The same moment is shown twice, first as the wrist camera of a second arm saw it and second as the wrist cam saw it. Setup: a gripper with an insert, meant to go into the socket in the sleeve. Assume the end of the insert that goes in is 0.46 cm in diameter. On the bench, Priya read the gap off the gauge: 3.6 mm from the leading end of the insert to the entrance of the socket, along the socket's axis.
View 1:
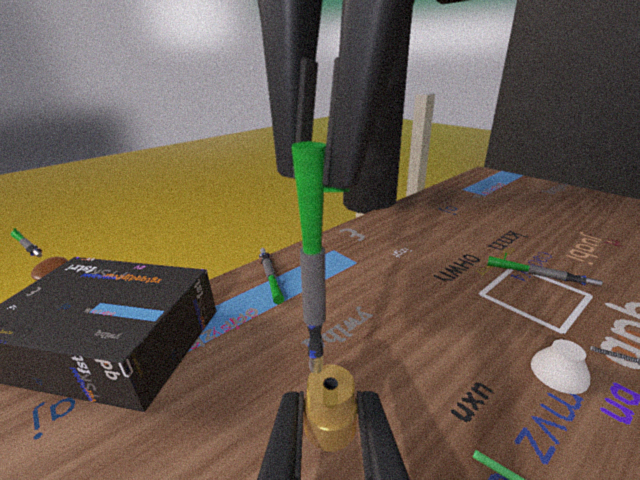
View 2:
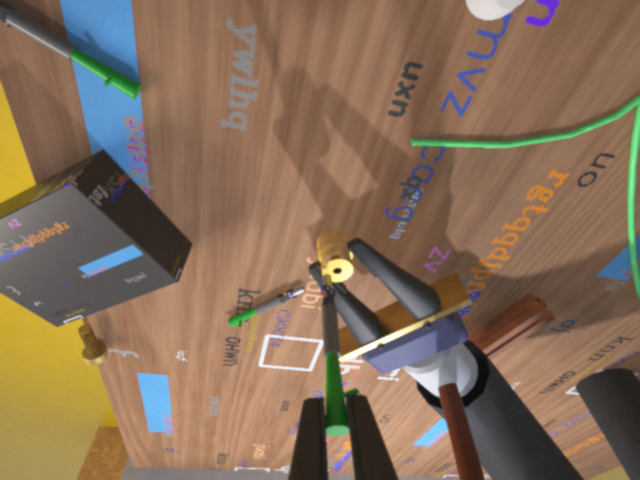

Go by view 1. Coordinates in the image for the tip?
(316, 368)
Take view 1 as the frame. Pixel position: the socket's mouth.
(330, 383)
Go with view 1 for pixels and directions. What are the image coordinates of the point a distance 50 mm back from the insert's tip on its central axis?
(312, 241)
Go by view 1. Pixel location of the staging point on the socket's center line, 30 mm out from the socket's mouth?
(331, 317)
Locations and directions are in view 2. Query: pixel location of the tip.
(327, 276)
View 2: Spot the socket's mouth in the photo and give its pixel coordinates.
(337, 270)
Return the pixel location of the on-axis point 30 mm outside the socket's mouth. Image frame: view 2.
(343, 316)
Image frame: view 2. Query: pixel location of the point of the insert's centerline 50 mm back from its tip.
(332, 362)
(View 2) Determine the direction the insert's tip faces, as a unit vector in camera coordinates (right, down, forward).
[-0.03, -0.63, 0.78]
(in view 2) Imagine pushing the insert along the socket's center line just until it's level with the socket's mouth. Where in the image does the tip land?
(326, 271)
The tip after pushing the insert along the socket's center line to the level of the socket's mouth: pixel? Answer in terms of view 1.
(316, 375)
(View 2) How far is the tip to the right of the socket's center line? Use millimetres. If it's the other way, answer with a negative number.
-5.9
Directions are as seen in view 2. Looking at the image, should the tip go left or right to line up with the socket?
Right
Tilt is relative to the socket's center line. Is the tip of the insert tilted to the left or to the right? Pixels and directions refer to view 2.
The tip is tilted to the right.
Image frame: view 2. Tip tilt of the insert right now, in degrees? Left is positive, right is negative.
-2°
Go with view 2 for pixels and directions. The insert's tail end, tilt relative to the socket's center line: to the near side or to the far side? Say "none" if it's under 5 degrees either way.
none
